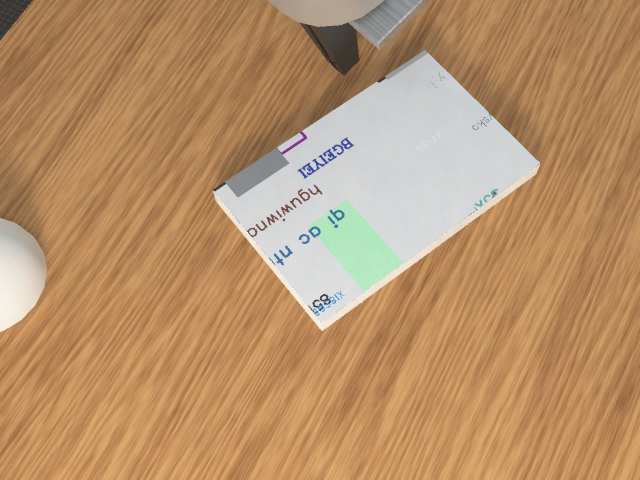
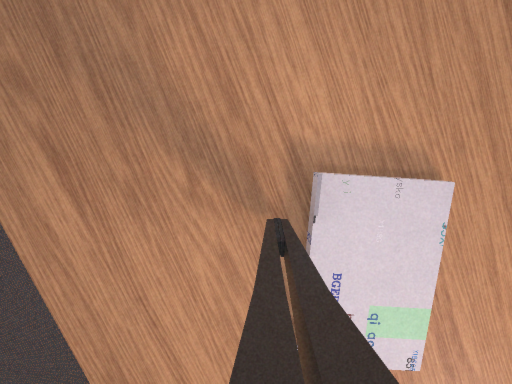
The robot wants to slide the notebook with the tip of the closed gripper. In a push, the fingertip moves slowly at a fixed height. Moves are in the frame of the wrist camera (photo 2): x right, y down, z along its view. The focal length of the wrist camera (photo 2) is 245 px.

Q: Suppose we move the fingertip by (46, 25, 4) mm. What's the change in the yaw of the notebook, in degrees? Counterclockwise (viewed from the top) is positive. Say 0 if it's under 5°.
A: 0

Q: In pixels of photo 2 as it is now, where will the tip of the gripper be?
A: (347, 262)

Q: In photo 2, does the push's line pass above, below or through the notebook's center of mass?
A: Through it

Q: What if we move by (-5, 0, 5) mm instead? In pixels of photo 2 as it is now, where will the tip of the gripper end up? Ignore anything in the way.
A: (268, 223)
